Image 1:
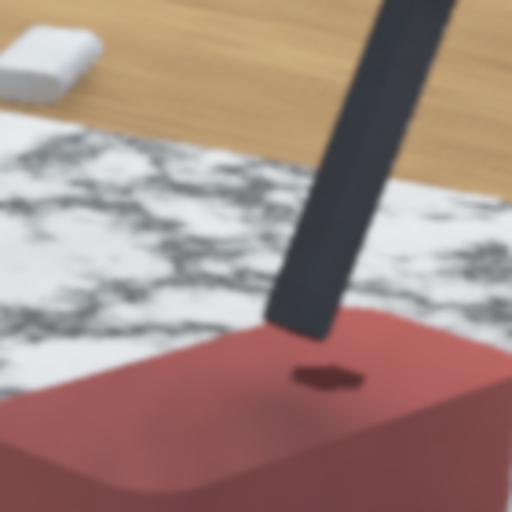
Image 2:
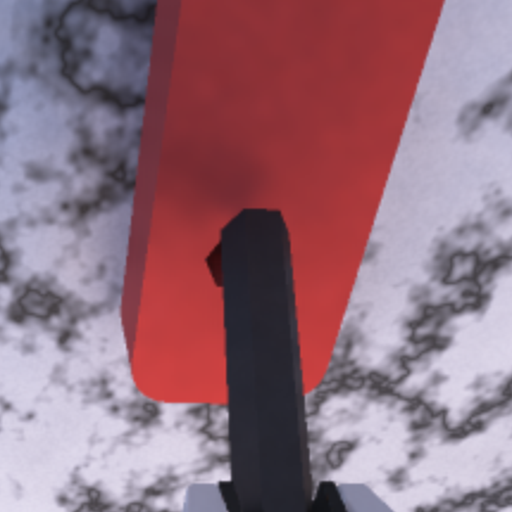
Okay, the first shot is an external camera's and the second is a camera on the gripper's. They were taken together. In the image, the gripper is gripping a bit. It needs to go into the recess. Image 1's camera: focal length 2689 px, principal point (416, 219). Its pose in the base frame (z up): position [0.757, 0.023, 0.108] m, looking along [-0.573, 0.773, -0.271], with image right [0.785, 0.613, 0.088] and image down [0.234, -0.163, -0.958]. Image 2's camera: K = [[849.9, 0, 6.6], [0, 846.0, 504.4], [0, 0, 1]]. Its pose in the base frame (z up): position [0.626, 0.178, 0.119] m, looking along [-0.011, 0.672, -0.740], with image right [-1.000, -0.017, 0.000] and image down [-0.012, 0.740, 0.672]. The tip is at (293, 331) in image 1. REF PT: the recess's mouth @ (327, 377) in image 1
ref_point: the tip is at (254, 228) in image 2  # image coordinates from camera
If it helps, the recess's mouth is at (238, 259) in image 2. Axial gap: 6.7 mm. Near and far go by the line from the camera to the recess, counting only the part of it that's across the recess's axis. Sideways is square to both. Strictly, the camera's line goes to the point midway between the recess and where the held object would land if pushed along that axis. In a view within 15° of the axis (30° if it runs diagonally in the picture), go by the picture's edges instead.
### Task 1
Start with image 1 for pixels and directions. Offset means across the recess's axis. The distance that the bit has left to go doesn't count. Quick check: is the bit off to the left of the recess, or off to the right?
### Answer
It's off to the left.
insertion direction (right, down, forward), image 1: [-0.09, 0.96, 0.27]
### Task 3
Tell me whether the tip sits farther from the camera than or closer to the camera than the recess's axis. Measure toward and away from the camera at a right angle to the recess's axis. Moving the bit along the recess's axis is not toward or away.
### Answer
closer
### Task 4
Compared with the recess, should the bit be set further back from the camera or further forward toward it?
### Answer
Further back
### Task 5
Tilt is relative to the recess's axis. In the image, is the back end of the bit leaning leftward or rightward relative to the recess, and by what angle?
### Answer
Rightward, 16°
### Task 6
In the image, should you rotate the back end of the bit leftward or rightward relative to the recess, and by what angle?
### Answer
Leftward, 16°
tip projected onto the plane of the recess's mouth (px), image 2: (242, 204)
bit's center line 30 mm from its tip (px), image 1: (401, 50)
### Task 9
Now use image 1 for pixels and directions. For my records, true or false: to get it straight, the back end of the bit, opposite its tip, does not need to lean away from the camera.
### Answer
True
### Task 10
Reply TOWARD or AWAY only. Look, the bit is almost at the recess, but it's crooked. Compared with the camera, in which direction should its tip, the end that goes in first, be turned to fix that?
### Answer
AWAY
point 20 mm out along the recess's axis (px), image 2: (274, 341)
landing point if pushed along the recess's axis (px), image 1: (288, 395)
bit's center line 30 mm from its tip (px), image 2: (269, 446)
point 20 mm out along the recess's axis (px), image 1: (342, 190)
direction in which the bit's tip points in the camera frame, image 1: [-0.36, 0.93, 0.02]
